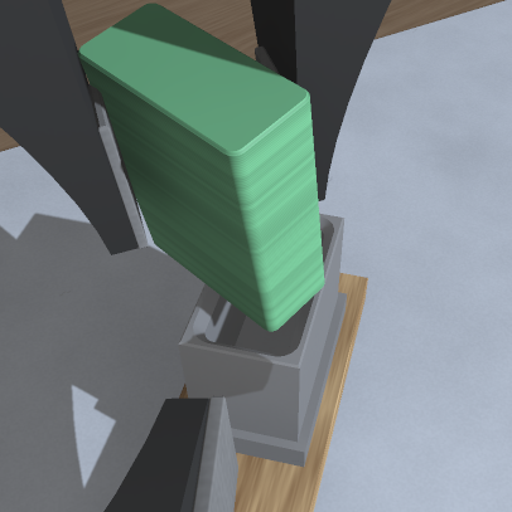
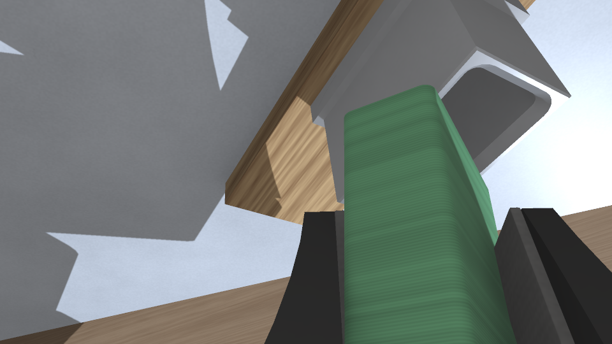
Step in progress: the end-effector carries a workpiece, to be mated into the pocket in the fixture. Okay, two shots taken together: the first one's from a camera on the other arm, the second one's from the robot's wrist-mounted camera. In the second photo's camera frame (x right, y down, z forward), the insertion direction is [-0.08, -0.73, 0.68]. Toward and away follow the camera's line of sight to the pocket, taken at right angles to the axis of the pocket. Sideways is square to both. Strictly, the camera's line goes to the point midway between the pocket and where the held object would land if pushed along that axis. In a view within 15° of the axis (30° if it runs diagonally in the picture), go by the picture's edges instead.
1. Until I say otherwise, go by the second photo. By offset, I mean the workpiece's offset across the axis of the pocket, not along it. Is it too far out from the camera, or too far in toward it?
Too far in toward the camera, 5 mm.

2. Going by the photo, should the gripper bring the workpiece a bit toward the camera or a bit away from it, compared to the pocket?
A bit away from the camera, 5 mm.

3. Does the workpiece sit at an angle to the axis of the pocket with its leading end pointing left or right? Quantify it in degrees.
Right, 9.2°

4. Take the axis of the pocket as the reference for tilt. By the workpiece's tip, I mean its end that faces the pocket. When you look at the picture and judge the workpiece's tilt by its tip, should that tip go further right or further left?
The tip should go further left.

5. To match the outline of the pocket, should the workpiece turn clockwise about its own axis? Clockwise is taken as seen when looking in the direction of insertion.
Yes

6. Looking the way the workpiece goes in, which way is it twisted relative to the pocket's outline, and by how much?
Counterclockwise, 60.3°

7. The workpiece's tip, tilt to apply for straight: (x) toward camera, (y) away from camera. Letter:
y

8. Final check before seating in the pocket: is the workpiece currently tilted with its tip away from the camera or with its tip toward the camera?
It is tilted with its tip 2.7° toward the camera.

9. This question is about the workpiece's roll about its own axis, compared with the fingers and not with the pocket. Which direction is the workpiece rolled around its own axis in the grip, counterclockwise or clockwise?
Counterclockwise

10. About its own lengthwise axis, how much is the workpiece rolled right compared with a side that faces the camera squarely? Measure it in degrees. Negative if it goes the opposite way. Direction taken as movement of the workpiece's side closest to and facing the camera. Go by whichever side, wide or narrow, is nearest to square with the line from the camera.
-16.2
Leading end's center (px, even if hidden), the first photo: (237, 261)
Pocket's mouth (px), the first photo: (268, 274)
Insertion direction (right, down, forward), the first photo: [-0.04, 0.62, 0.78]
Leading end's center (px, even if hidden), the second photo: (421, 156)
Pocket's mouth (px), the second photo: (445, 154)
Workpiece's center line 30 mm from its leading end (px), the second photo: (441, 314)
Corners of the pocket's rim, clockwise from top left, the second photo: (477, 70), (545, 104), (420, 217), (359, 198)
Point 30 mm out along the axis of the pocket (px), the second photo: (499, 294)
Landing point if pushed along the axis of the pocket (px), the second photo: (418, 146)
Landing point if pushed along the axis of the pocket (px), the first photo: (237, 270)

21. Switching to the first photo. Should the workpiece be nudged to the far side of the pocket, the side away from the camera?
No

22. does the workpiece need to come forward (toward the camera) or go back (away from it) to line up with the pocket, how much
forward, 1 mm

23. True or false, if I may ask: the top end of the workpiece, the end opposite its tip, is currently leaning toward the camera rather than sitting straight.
True

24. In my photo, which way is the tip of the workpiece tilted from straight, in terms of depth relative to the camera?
Away from the camera
